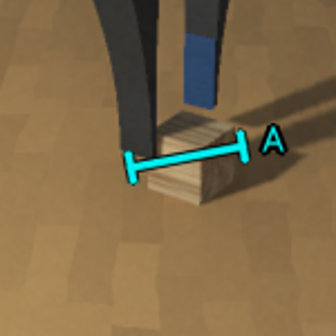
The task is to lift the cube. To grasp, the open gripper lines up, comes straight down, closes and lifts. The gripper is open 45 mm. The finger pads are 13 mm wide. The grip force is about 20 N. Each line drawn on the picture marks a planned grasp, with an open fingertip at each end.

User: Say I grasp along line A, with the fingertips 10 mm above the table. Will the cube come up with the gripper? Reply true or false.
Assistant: true
